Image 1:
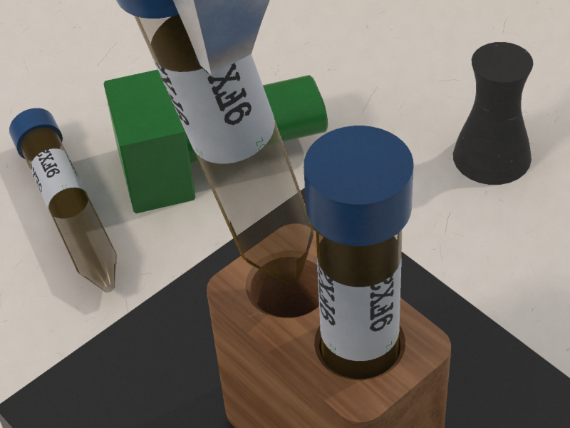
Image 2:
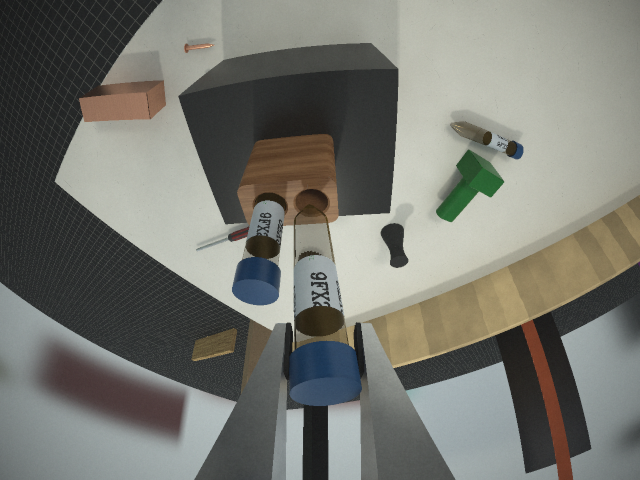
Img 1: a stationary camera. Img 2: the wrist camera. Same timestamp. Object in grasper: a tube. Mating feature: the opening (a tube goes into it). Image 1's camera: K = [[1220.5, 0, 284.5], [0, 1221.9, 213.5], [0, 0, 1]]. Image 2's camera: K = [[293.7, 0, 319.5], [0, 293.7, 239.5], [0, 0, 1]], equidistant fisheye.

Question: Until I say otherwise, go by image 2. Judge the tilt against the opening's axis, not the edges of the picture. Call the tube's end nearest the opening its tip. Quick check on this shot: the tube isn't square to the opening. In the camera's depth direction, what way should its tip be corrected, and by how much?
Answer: Toward the camera, 10.4°
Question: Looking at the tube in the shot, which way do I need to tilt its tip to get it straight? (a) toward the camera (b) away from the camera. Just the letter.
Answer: a
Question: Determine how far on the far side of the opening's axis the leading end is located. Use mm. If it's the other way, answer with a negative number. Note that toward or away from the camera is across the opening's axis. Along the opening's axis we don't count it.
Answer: 0.2
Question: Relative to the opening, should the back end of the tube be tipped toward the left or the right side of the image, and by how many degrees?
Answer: Toward the left side, 3.6 degrees
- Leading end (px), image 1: (291, 277)
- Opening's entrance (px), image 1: (289, 283)
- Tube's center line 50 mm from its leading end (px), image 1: (244, 160)
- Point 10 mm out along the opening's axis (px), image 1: (287, 260)
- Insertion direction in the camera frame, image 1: [0.05, 0.67, 0.74]
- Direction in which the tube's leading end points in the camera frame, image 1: [0.23, 0.61, 0.76]
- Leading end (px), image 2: (309, 207)
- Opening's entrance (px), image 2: (311, 203)
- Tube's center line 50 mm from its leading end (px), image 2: (313, 257)
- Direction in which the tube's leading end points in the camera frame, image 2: [-0.07, -0.59, 0.80]
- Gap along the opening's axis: 4.1 mm
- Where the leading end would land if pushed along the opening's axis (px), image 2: (309, 203)
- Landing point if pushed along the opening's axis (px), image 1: (292, 286)
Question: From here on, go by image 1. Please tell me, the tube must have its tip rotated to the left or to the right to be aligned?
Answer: To the left.
